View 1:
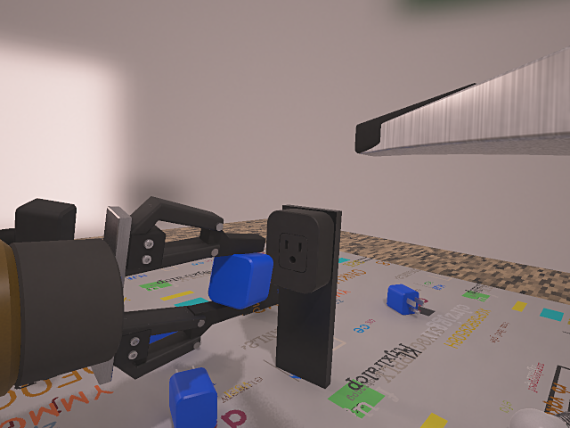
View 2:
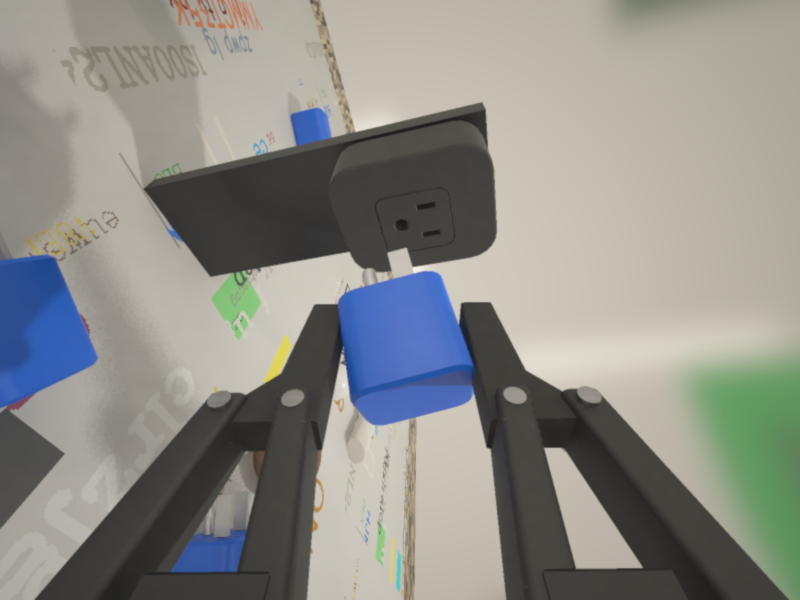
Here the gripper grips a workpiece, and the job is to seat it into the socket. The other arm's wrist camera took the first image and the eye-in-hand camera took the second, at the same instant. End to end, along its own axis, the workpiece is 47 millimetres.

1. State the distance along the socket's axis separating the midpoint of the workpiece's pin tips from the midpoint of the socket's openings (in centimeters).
3.14 cm
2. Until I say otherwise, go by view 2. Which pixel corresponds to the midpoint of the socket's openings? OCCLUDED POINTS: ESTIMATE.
x=415, y=222
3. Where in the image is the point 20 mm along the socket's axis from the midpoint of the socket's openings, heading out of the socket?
x=416, y=252
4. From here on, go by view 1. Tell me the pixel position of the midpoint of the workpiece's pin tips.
x=262, y=272
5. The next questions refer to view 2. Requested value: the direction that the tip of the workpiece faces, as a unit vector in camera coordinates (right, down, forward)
[-0.20, -0.79, 0.58]
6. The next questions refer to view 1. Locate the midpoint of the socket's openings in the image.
x=292, y=252
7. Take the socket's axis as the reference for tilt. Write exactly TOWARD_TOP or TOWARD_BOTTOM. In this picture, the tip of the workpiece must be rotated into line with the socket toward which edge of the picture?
TOWARD_TOP
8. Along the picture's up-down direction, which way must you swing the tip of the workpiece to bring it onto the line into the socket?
Upward
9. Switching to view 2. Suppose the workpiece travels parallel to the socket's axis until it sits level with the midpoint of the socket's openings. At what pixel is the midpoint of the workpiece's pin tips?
x=388, y=218
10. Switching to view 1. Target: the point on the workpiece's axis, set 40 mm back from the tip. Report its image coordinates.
x=235, y=278
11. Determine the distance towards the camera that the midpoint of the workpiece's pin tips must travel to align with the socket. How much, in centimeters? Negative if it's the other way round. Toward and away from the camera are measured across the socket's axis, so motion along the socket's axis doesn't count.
0.83
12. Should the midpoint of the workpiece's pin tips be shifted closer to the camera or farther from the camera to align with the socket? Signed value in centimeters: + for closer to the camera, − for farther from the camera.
0.83
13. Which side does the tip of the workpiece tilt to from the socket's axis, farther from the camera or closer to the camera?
farther
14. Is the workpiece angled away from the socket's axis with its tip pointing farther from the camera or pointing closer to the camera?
farther
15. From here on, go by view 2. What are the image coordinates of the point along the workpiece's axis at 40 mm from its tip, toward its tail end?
x=411, y=376
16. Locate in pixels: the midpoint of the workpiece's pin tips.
x=385, y=267
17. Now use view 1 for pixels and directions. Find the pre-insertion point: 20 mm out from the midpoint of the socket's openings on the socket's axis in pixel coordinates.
x=277, y=257
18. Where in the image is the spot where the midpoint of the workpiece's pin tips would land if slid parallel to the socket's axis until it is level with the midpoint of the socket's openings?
x=287, y=263
